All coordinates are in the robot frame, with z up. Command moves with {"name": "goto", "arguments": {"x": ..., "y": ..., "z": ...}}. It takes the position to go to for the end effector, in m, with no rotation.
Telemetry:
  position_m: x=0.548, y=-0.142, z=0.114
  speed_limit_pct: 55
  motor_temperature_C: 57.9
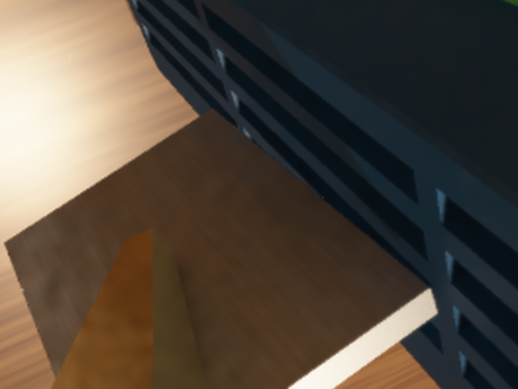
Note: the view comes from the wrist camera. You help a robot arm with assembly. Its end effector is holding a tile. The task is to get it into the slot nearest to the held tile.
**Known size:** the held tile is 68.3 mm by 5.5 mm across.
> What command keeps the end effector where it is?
{"name": "goto", "arguments": {"x": 0.548, "y": -0.142, "z": 0.114}}
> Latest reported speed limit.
55%
